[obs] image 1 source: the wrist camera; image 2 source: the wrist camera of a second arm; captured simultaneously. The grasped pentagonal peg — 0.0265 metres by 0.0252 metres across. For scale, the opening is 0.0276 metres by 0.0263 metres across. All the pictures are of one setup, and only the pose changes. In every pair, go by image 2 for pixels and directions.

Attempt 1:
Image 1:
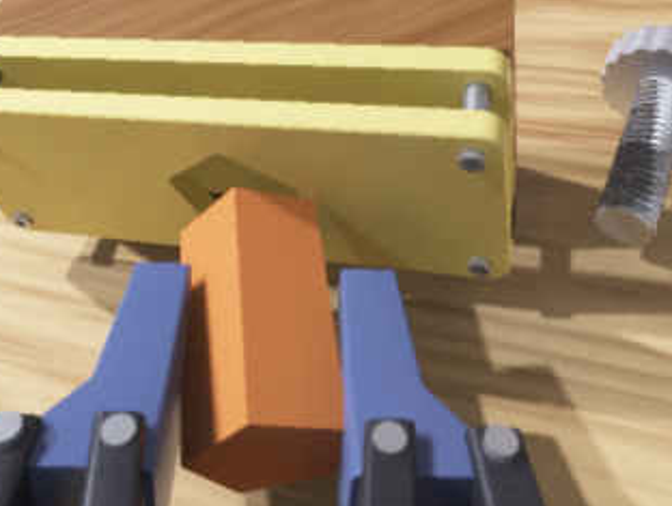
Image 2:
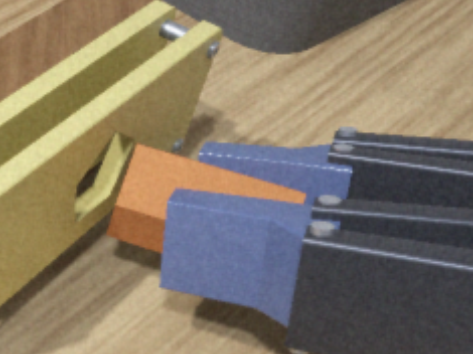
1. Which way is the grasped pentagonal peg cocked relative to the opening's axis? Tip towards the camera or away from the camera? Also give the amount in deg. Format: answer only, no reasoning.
Towards, 16°

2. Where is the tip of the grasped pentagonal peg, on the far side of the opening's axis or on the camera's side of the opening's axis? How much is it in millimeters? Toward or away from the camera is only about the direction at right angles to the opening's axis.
Far side, 5.2 mm

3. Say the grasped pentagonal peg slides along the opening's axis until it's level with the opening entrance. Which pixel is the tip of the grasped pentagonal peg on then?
(108, 177)

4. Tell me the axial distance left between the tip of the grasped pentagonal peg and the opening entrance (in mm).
4.6 mm

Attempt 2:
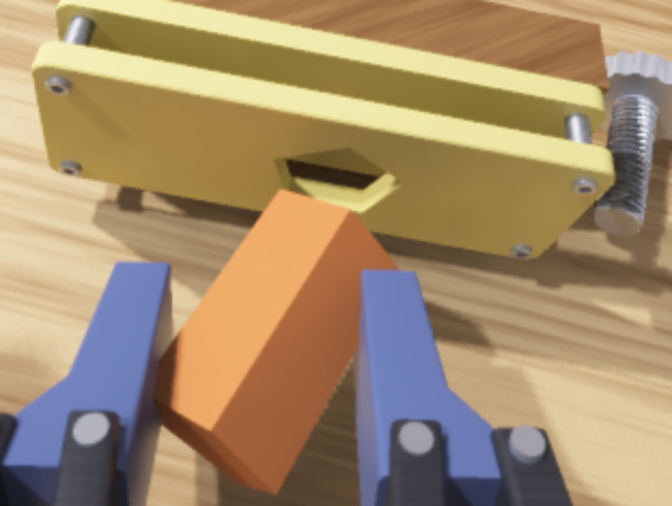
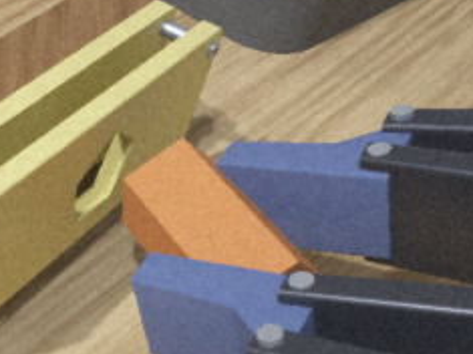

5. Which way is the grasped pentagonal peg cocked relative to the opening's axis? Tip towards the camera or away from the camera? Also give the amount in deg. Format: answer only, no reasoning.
Away, 18°

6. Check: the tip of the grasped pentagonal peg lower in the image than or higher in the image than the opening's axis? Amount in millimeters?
Higher, 5.9 mm

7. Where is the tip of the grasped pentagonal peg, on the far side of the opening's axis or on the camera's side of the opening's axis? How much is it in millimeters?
Camera's side, 4.9 mm

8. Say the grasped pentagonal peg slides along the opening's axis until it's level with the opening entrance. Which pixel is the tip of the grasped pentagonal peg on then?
(109, 152)

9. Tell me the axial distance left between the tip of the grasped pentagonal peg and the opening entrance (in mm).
15.8 mm

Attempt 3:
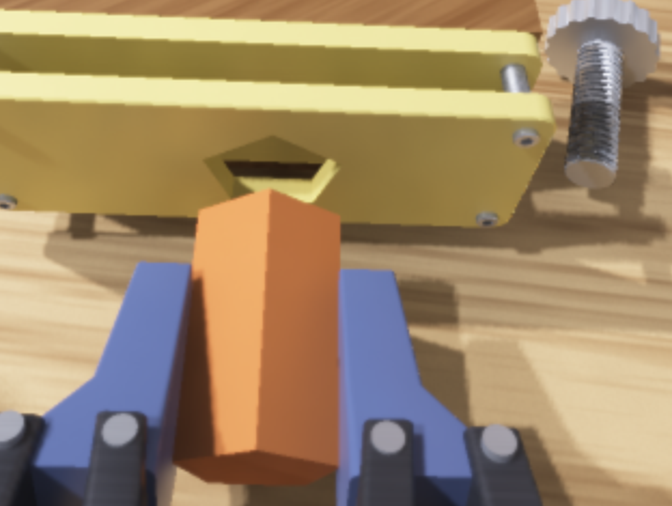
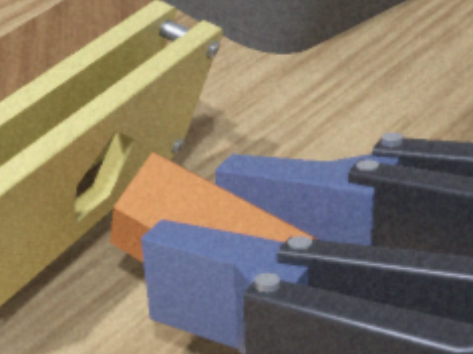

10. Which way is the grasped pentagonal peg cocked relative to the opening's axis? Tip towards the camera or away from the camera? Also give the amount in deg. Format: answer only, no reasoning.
0°

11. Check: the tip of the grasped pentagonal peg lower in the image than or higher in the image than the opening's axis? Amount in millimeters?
0.0 mm

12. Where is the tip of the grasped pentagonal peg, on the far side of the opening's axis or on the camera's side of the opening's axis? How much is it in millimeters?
0.0 mm

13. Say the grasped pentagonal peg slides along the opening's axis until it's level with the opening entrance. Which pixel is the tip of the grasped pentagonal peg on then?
(102, 175)

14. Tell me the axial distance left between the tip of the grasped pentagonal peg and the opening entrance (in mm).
10.8 mm
